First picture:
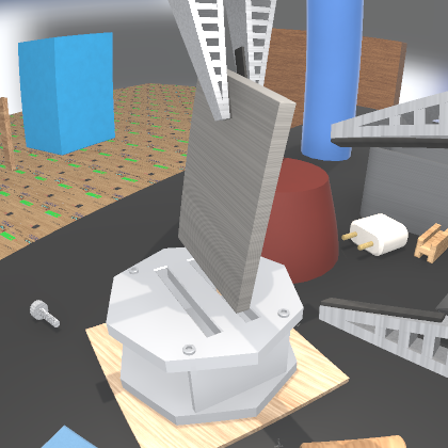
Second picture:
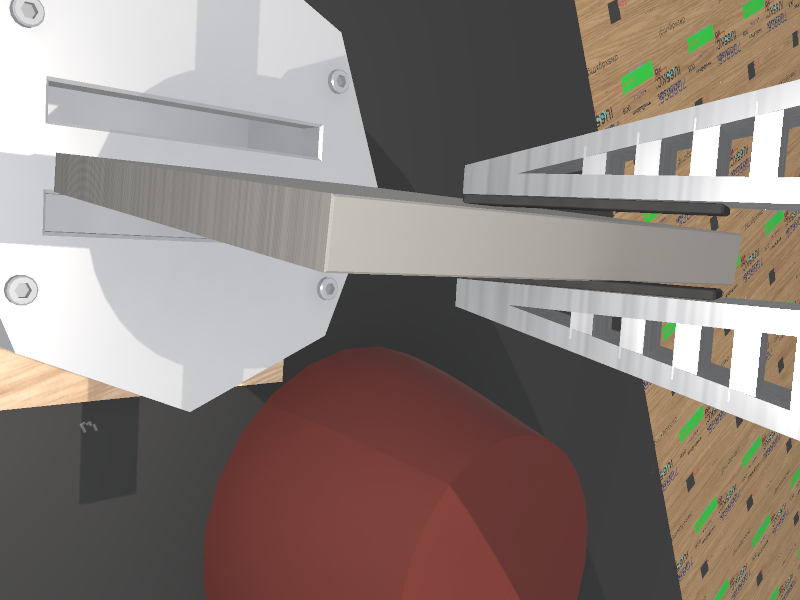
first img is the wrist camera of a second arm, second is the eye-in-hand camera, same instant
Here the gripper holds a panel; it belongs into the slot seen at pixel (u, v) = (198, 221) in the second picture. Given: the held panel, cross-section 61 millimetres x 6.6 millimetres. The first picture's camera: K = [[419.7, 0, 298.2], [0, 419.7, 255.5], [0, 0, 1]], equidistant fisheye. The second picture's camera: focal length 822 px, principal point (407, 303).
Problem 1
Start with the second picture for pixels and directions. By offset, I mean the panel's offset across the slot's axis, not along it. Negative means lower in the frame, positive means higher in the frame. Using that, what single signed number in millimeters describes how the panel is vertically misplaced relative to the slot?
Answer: +7 mm
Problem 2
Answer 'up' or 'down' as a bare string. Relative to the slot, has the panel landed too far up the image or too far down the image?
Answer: up
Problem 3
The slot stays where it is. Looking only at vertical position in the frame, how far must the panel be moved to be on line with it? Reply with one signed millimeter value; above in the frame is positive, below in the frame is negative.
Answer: -7 mm
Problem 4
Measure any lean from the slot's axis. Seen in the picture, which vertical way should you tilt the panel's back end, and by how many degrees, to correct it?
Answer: Up, 4.1°
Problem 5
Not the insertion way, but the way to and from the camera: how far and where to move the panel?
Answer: 2 mm farther from the camera
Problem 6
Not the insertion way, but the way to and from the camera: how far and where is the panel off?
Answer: 2 mm too close to the camera
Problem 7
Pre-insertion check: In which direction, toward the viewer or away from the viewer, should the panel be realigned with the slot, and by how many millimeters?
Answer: Away from the viewer, 2 mm
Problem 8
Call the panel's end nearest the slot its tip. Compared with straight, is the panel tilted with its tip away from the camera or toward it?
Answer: It's tilted with its tip away from the camera.
